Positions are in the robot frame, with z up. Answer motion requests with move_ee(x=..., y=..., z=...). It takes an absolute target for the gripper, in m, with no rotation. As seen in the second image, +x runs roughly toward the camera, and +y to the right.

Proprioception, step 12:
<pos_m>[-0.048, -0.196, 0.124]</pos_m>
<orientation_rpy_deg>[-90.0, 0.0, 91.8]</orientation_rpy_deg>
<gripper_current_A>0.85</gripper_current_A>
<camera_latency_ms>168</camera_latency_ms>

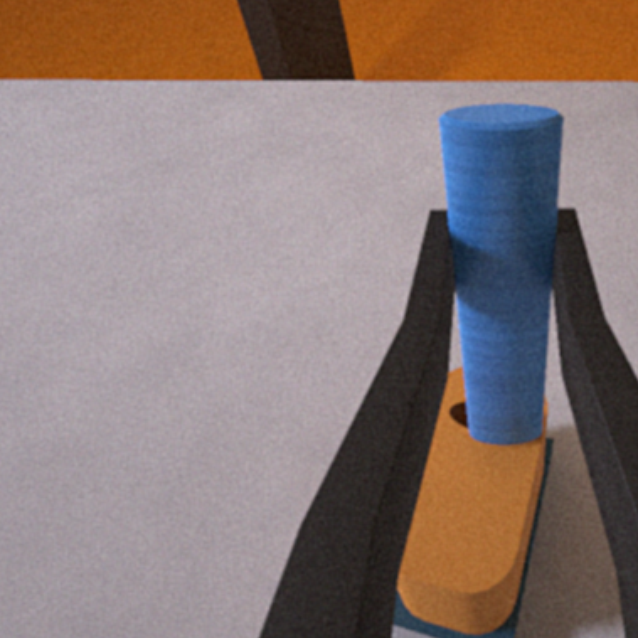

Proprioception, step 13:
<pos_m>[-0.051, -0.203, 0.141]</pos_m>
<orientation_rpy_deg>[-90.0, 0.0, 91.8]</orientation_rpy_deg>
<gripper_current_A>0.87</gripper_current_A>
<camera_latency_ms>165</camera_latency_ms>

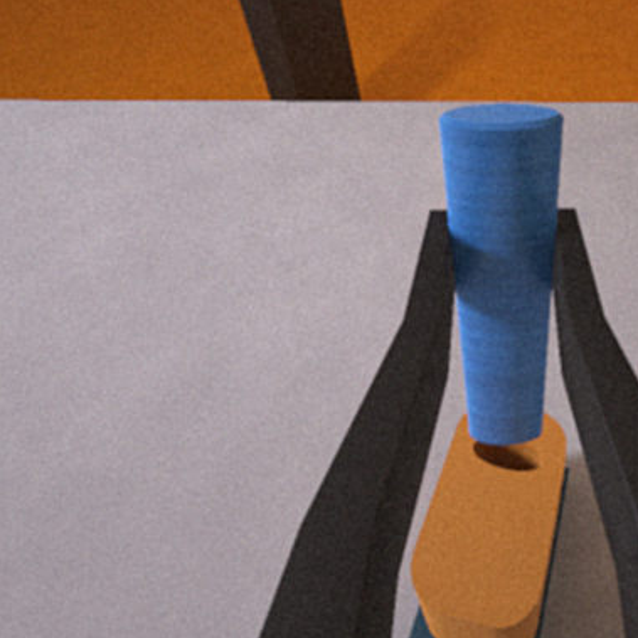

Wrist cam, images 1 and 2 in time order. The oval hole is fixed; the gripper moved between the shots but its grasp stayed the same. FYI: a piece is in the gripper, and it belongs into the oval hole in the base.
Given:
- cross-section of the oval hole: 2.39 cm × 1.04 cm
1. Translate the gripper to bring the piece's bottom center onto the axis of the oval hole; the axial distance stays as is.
move_ee(x=-0.053, y=-0.203, z=0.141)
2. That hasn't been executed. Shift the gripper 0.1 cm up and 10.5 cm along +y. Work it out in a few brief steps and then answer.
Now at [-0.051, -0.203, 0.141]
Move by [0.000, 0.105, 0.001]
x: -0.051 + 0.000 = -0.051
y: -0.203 + 0.105 = -0.098
z: 0.141 + 0.001 = 0.142
=> move_ee(x=-0.051, y=-0.098, z=0.142)
